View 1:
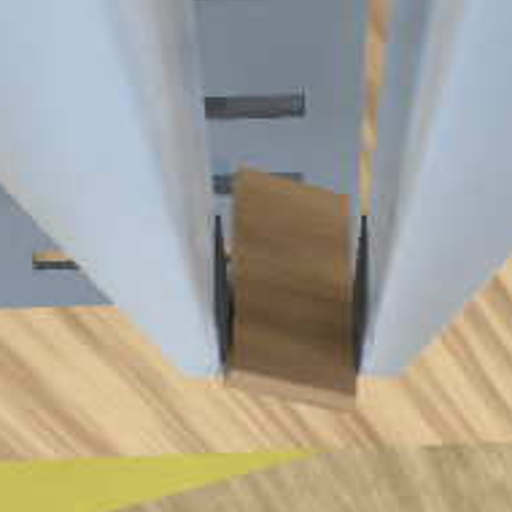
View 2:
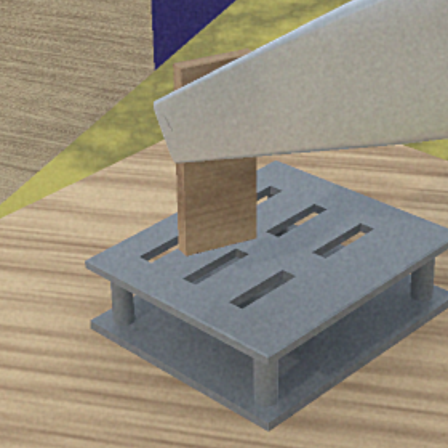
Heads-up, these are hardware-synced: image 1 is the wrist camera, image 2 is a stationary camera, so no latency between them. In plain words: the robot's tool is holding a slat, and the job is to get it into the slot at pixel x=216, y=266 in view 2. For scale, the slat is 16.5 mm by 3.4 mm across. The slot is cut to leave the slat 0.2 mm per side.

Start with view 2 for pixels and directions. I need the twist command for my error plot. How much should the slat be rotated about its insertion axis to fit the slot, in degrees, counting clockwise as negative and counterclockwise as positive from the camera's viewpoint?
18°
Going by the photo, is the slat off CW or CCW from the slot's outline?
It's off 18° CW.
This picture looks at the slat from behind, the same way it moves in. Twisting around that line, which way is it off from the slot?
Clockwise.
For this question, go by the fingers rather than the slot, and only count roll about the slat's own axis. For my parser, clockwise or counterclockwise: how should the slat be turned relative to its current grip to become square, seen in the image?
counterclockwise
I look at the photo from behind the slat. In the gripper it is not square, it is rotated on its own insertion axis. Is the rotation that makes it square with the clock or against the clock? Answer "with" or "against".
against
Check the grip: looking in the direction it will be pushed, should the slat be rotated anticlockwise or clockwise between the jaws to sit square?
It should be rotated anticlockwise between the jaws.
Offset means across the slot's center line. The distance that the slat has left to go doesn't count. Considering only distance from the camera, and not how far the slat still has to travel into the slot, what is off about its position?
It is too close to the camera
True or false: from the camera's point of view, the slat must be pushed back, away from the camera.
True
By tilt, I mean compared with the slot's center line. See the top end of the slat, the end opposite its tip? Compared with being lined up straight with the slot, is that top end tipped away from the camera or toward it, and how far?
Away from the camera, 4 degrees.
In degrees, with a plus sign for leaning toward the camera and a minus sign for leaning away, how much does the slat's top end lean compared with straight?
-4°
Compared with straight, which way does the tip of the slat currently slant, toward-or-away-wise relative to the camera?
Toward the camera
